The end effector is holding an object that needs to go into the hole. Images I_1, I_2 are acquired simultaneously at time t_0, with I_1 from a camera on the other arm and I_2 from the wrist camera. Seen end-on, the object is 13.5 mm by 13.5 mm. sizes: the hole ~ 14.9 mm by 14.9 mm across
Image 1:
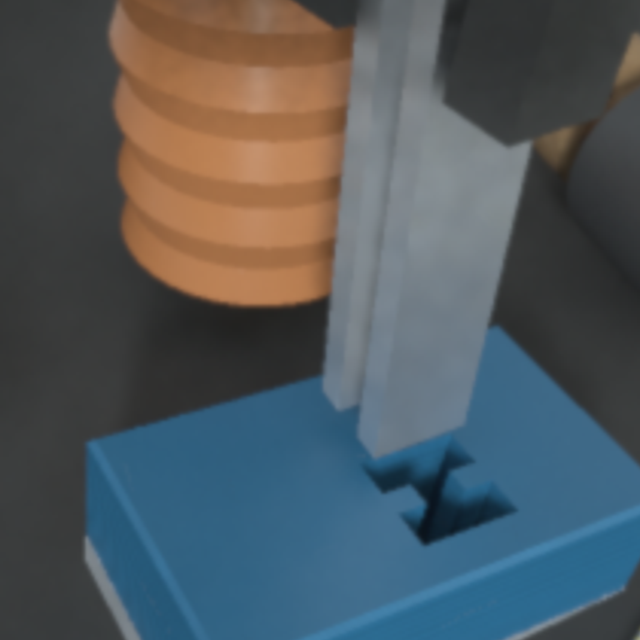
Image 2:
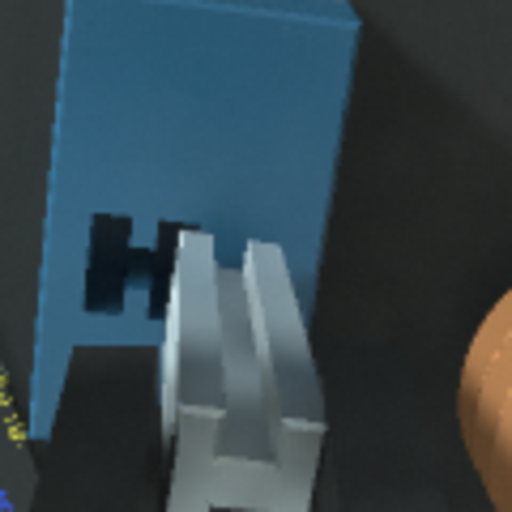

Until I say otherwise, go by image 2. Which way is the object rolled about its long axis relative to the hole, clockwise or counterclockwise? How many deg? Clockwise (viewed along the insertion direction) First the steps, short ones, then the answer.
Across its tip, its midline runs from (177,277) to (266,290)
Matched to the hole, that would run from (177,278) to (267,289)
So it's rolled about 1° clockwise
=> 1 degree clockwise
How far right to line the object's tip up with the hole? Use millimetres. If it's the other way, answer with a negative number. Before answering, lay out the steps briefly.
Tip at (222,284), hole at (140,268)
Gap along the axis ≈ 3.8 mm
Pushed straight in, it lands at (221,274)
Its miss has a component of 81.9 px right
Scale that way ≈ 7.2 px/mm
Offset = 81.9 / 7.2 = 11.4 mm
=> -11.4
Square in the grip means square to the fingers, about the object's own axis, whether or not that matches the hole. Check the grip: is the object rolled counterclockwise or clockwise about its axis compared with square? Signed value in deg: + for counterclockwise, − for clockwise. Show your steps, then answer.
Across its tip, its midline runs from (177,277) to (266,290)
Square in the fingers, that would run from (177,285) to (267,283)
So it's rolled about 10° clockwise
=> -10
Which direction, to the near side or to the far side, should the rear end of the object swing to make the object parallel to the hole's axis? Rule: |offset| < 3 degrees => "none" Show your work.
If it were straight, the object would be seen about 21° from end-on
It's seen about 15° from end-on
Its rear end leans 21 - 15 = 6° to the near side, so its tip points to the far side
=> Far side
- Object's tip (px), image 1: (391,410)
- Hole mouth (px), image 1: (438,487)
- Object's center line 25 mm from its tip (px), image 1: (416,260)
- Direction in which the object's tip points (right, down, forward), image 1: [-0.02, 0.68, 0.74]
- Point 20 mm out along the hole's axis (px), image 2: (133,325)
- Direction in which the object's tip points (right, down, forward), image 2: [-0.02, -0.37, 0.93]
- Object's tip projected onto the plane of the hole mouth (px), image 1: (386,430)
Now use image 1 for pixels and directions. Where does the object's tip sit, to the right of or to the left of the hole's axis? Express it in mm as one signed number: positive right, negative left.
-8.6
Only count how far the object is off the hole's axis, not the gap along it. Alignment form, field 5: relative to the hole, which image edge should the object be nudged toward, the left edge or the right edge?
Right edge
